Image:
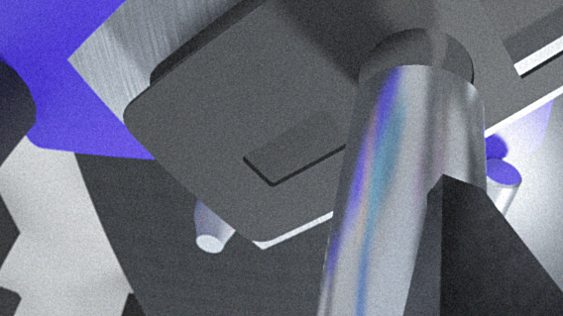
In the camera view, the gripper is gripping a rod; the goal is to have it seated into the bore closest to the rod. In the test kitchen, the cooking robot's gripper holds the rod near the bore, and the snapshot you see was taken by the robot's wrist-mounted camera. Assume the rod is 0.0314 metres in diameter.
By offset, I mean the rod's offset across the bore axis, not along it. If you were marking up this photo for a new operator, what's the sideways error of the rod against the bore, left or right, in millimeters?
Left, 1.0 mm
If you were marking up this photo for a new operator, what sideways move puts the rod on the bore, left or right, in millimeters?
Right, 1.0 mm
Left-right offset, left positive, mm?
1.0 mm
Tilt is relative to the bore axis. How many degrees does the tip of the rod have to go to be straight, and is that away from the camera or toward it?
15°, away from the camera
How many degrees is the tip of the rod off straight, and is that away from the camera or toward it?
15°, toward the camera
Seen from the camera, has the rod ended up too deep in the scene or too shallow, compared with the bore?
Too shallow
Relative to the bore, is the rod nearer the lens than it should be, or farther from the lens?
Nearer
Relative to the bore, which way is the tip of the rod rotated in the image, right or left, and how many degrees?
Right, 15 degrees
